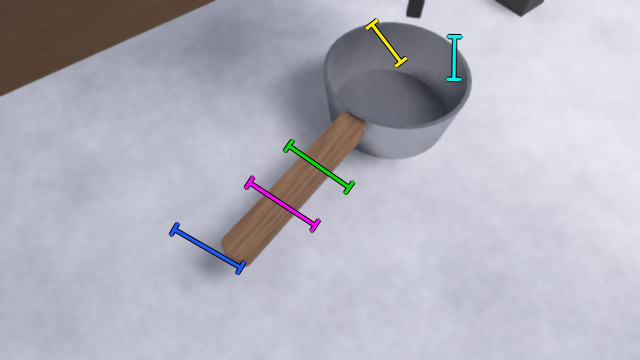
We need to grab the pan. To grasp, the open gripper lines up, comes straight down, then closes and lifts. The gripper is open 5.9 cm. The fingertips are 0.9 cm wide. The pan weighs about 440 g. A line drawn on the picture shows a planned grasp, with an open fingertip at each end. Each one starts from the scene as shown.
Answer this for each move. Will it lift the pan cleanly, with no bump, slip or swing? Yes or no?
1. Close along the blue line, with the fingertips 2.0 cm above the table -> No
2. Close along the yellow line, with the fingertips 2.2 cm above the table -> No
